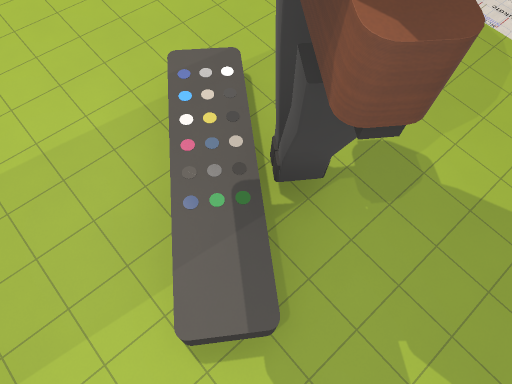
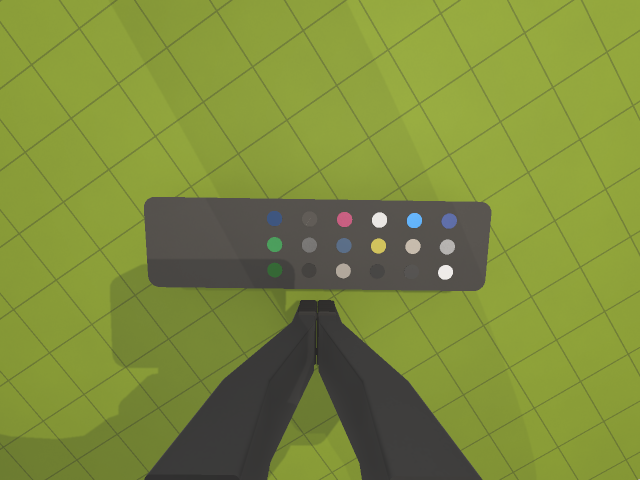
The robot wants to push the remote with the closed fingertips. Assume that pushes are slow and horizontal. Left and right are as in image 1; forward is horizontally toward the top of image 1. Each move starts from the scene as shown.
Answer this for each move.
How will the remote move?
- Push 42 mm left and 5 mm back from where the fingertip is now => It slides along with almost no turn.
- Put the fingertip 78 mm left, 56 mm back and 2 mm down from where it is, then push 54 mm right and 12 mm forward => It slides, and turns counterclockwise by about 30° (seen from above).
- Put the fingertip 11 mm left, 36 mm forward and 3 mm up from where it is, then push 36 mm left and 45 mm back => It slides, and turns counterclockwise by about 15° (seen from above).
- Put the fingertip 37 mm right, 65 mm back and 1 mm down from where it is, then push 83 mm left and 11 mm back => It slides, and turns clockwise by about 25° (seen from above).
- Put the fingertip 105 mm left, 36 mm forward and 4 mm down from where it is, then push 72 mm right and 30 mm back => It slides, and turns clockwise by about 25° (seen from above).
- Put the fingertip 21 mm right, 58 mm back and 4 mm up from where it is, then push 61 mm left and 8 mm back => It slides, and turns clockwise by about 20° (seen from above).
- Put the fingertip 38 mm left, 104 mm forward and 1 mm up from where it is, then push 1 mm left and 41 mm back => It slides along with almost no turn.
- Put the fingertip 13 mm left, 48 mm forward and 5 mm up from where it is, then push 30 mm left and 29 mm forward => It slides, and turns counterclockwise by about 15° (seen from above).
